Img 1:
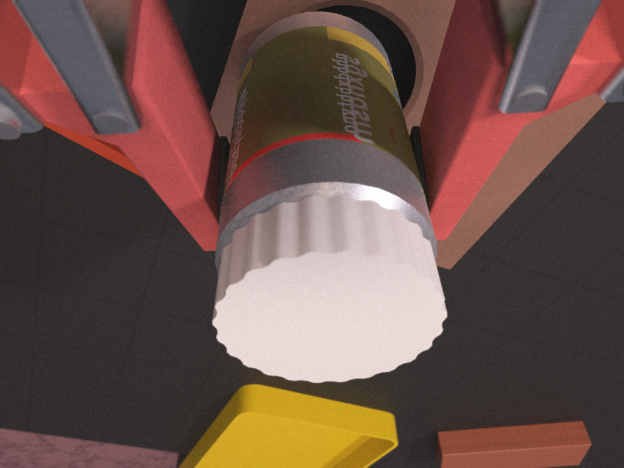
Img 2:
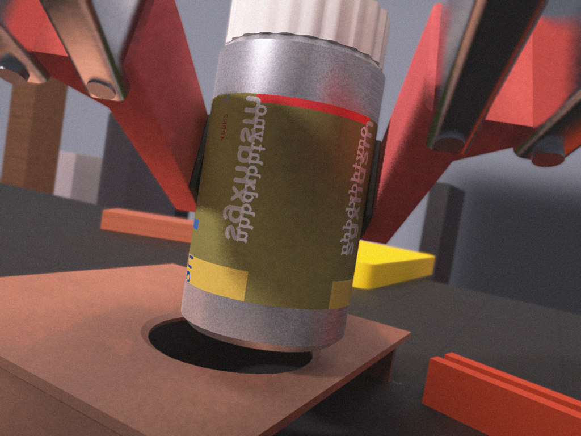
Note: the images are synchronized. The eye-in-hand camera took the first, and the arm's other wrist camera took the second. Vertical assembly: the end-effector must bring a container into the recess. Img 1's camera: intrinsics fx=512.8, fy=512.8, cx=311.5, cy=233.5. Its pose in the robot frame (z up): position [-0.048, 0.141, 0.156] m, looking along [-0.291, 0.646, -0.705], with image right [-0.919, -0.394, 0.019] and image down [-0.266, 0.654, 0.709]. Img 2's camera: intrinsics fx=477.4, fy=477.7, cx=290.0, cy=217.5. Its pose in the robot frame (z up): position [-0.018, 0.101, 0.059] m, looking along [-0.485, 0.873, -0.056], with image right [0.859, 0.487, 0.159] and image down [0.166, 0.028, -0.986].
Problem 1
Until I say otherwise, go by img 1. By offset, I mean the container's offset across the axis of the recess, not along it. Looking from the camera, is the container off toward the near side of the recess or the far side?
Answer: Near side

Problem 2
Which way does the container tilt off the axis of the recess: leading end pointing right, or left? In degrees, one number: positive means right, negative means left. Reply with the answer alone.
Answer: 0

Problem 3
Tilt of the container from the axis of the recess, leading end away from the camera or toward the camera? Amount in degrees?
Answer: 1 deg toward

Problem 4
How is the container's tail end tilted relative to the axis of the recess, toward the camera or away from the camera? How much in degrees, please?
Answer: 1 deg away

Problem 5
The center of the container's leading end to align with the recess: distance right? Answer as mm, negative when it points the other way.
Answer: 7.4

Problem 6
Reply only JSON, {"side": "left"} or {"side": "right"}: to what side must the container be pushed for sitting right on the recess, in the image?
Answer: {"side": "right"}
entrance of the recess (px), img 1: (341,82)
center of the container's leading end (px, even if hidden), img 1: (315,83)
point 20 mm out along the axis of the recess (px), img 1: (346,120)
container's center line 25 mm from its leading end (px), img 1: (318,136)
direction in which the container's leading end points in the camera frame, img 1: [-0.03, -0.73, 0.69]
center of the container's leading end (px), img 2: (262,326)
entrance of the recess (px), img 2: (232,337)
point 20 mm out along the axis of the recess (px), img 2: (244,264)
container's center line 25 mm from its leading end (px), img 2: (277,231)
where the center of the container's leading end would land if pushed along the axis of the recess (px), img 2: (259,345)
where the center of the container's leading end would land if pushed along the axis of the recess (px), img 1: (315,74)
